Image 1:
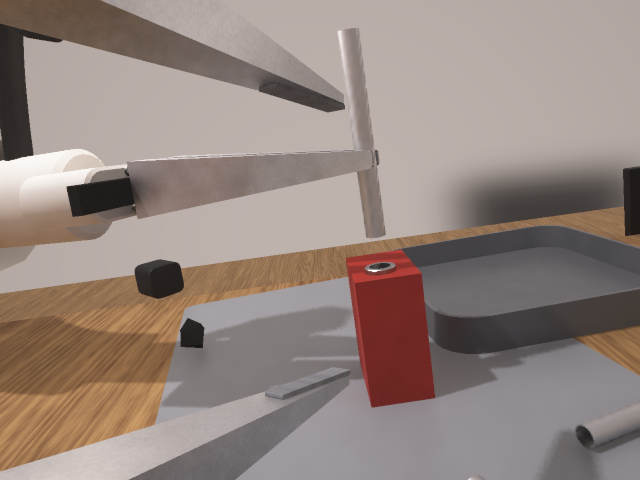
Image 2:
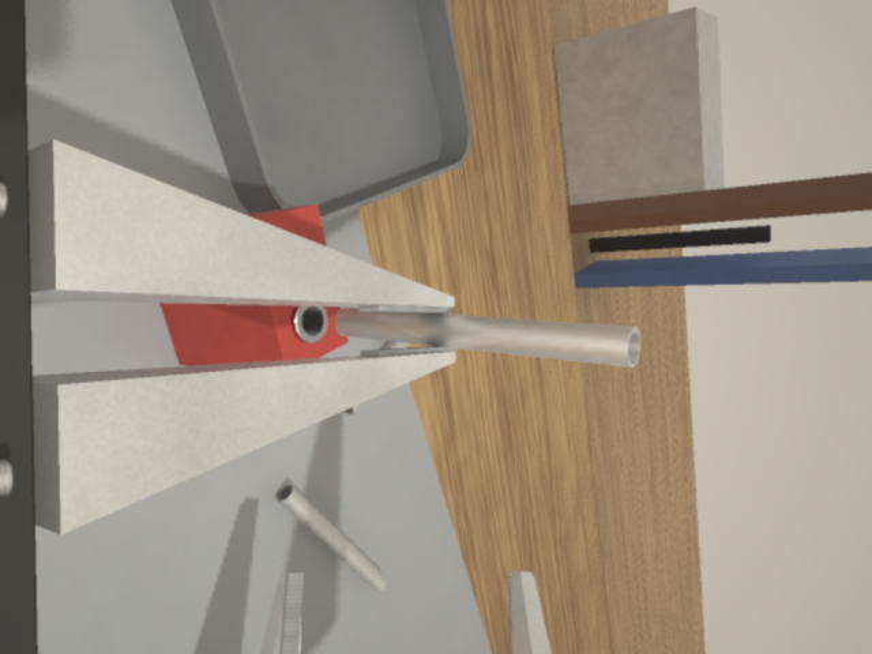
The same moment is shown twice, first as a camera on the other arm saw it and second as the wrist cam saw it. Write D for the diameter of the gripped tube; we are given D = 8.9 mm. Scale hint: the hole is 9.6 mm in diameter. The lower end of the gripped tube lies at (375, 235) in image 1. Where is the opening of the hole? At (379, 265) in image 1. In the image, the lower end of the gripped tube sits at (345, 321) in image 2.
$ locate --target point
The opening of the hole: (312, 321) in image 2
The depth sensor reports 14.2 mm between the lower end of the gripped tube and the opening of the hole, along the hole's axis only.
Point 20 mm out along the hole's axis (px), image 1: (374, 222)
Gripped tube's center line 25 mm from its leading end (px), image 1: (368, 180)
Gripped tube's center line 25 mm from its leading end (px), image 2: (410, 327)
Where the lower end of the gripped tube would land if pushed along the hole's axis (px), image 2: (312, 321)
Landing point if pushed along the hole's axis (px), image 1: (379, 265)
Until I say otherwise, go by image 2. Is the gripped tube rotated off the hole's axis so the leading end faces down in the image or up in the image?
Up
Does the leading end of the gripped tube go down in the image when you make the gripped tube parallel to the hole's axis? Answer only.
Yes
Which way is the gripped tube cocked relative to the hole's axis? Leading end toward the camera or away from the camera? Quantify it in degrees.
0°
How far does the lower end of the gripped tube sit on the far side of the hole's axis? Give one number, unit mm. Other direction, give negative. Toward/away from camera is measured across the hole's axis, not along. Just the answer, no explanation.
0
